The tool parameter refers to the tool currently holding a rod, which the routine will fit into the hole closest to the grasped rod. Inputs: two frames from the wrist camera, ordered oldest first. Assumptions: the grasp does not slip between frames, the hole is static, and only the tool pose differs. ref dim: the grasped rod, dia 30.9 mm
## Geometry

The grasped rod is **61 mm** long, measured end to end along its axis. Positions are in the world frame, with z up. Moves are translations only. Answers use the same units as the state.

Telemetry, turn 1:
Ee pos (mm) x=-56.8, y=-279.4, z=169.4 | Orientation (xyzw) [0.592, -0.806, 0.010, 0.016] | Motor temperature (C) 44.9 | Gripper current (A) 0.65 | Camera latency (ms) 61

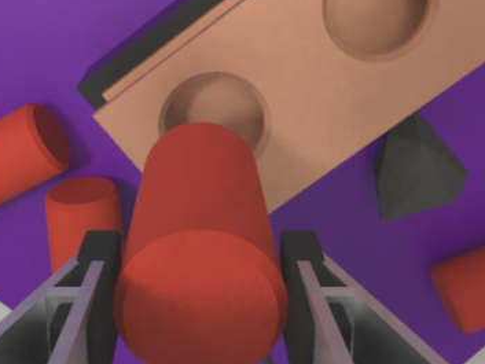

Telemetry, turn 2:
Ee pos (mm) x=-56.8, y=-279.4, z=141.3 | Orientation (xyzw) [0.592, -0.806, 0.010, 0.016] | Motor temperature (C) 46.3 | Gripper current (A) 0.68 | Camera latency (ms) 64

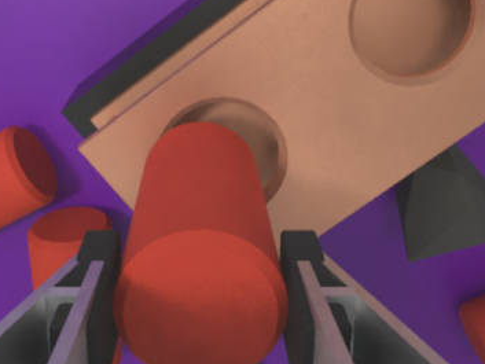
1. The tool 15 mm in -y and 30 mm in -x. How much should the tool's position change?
x=-30.0, y=-15.0, z=0.0

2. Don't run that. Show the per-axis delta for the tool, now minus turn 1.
x=0.0, y=0.0, z=-28.1

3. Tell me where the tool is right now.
x=-56.8, y=-279.4, z=141.3
